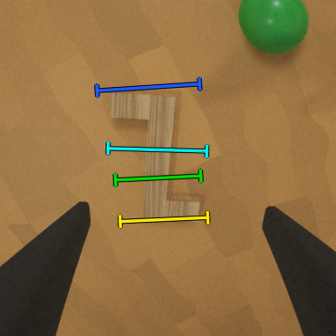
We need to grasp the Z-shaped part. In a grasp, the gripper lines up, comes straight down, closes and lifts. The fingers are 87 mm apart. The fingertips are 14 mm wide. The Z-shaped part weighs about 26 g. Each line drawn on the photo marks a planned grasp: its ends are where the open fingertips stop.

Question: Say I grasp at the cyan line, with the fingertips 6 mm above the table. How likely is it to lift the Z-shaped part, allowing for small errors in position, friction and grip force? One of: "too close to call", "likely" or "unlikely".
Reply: likely
